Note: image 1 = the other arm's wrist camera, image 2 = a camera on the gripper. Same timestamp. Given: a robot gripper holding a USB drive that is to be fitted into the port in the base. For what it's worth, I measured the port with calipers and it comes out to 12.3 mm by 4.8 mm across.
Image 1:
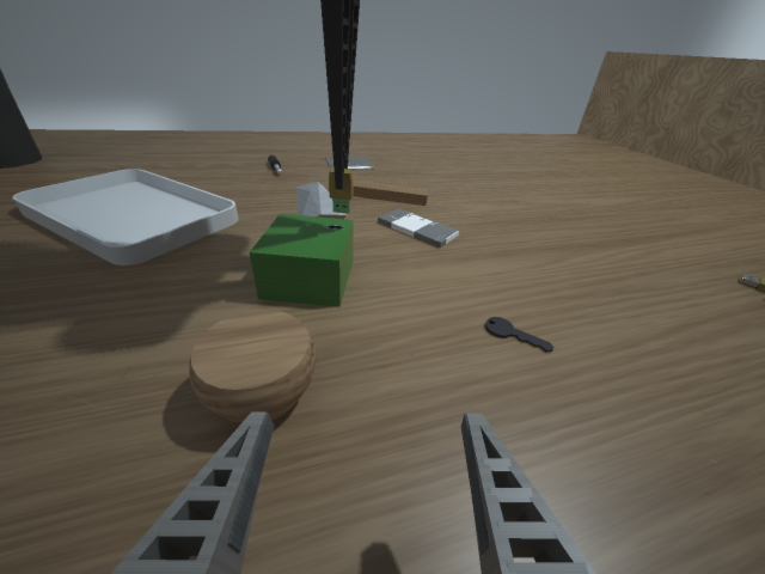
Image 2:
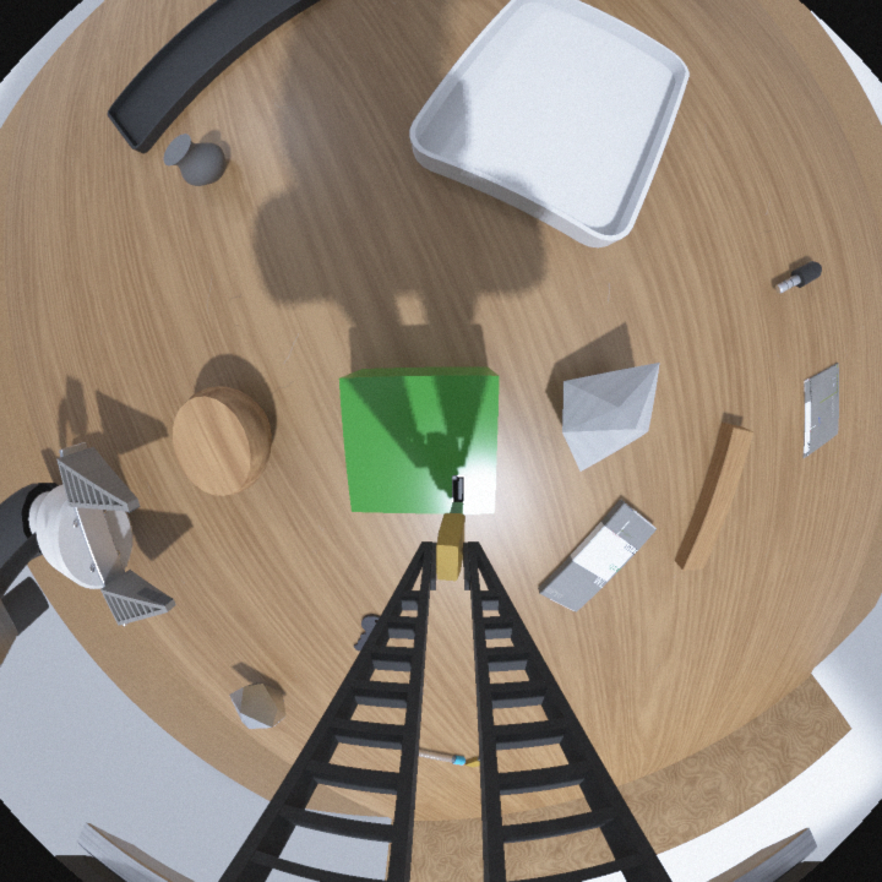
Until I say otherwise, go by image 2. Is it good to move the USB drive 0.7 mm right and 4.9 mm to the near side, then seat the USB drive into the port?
No. Swing the USB drive's rear end 7° right, pivoting on its tip. Then make that move, and slide it straight in.

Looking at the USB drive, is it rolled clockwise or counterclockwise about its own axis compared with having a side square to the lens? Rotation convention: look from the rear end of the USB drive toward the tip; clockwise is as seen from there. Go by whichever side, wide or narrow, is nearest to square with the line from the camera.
counterclockwise

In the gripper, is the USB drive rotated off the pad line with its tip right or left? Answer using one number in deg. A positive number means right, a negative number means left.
7
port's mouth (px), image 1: (335, 227)
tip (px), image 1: (341, 211)
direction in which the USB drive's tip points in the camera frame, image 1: [-0.07, 0.74, 0.67]
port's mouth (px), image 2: (458, 489)
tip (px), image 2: (458, 515)
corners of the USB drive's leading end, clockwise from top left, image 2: (452, 501), (464, 502), (463, 528), (452, 528)
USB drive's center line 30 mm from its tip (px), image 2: (447, 561)
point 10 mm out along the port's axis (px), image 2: (459, 500)
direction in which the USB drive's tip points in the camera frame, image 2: [0.15, -0.30, 0.94]
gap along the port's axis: 13.3 mm
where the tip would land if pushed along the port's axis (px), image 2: (457, 500)
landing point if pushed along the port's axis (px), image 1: (341, 228)
